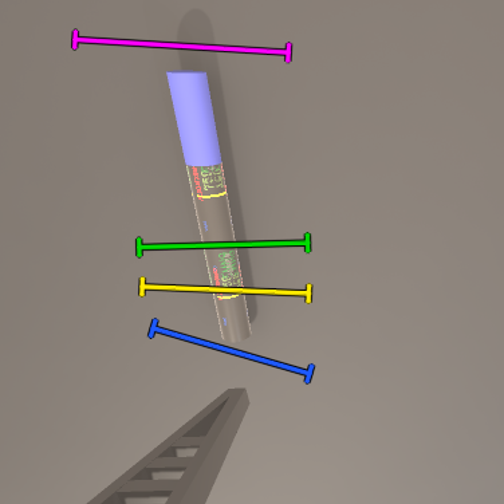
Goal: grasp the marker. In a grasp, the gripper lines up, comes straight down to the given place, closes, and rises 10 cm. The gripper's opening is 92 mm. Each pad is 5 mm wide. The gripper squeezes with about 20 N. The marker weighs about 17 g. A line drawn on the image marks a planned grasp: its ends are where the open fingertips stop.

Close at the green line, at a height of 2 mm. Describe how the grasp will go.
It's held firmly, and lifts cleanly.
